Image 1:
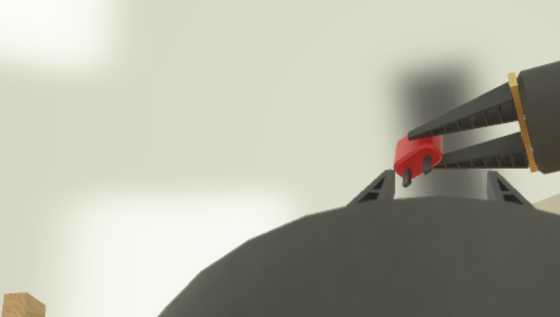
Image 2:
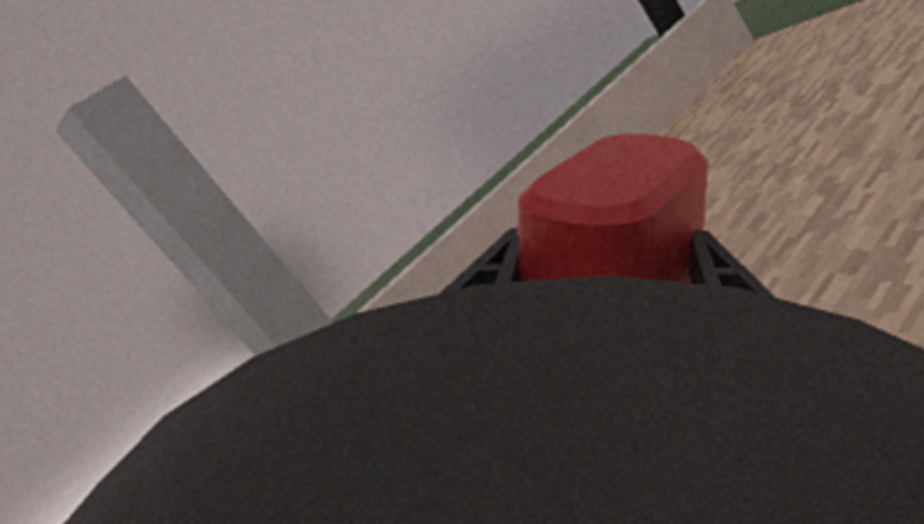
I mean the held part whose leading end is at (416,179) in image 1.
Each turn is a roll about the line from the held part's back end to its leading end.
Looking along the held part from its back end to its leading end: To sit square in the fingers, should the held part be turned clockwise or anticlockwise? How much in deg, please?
24° anticlockwise

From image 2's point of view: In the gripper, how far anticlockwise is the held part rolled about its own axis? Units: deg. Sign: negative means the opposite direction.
-24

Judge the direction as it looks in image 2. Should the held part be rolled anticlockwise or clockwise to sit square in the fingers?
Anticlockwise

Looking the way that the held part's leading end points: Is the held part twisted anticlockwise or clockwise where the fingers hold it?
Clockwise
